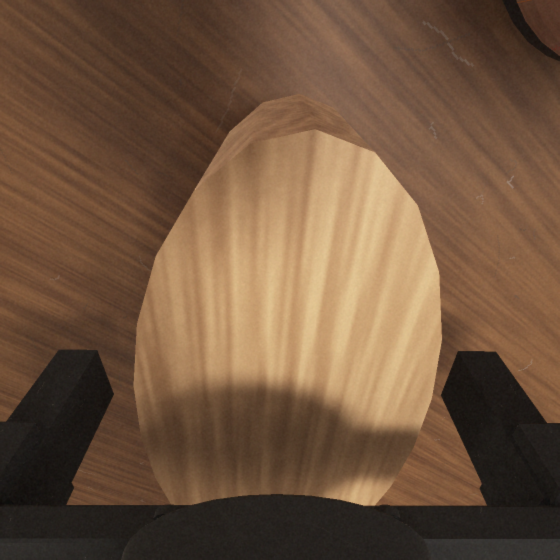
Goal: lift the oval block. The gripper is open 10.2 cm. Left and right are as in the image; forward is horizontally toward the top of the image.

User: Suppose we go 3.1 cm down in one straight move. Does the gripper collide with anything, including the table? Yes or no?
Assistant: Yes
